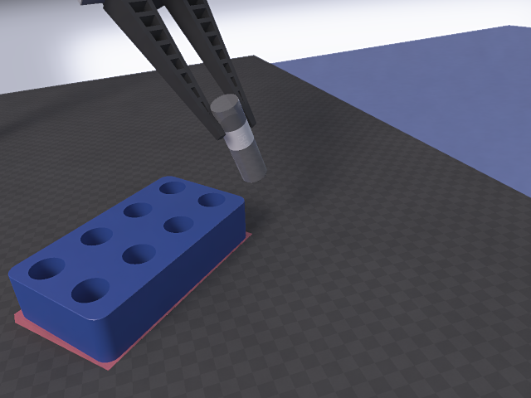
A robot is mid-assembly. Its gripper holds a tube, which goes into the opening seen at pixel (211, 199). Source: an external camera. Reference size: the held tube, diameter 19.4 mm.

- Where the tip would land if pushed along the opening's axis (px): (255, 198)
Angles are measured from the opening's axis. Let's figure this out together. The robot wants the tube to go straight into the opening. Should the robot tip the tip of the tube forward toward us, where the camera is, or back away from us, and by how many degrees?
Forward toward us, 14.0 degrees.
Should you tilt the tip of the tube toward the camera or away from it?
toward
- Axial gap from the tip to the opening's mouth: 20.9 mm
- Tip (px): (254, 174)
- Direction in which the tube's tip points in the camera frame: [0.29, 0.67, 0.68]
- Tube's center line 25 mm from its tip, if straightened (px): (254, 143)
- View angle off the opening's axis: 59.7°
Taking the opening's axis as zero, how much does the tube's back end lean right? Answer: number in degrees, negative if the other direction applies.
-17.5
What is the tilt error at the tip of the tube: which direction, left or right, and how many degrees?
Right, 17.5°
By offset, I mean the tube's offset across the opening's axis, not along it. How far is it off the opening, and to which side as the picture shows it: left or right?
33.9 mm to the right
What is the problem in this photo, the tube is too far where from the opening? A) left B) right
B
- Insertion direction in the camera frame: [0.01, 0.87, 0.50]
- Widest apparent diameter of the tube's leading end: 23 px
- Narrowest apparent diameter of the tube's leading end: 15 px
